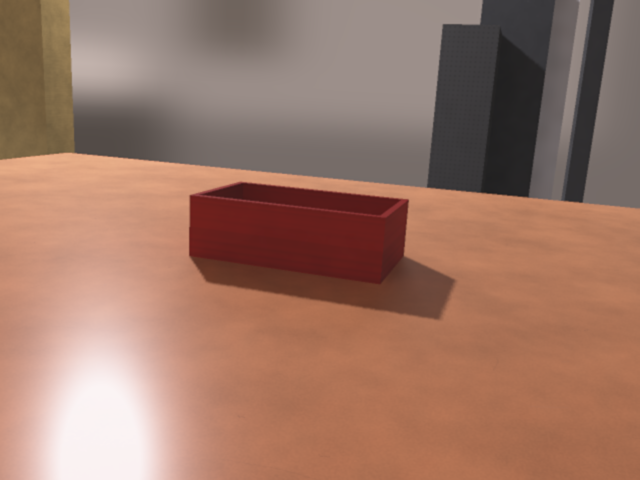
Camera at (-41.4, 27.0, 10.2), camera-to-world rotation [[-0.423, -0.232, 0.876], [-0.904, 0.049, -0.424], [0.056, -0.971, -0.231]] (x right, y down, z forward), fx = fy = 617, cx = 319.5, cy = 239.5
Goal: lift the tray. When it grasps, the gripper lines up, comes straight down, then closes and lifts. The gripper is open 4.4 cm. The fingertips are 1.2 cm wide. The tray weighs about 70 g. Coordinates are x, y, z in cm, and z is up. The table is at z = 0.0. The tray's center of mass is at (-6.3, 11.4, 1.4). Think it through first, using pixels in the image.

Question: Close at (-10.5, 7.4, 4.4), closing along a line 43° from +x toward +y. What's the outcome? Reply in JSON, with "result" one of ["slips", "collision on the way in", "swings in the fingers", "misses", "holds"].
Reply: Open fingertips: (358, 194) and (429, 203)
Their height above the table: 4.4 cm
Way in: clear.
Between the pads: nothing. They close 0.5 cm short of it.
Answer: {"result": "misses"}
